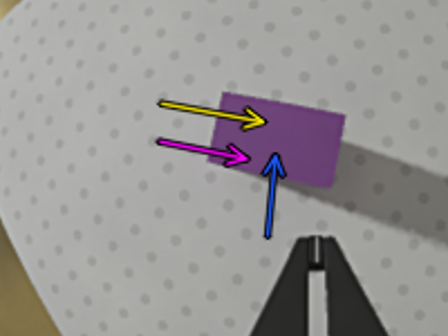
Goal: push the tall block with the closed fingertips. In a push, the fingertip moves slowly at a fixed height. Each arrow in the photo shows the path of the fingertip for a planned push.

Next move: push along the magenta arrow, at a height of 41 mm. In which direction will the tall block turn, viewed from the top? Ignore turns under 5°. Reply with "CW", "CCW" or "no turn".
CCW
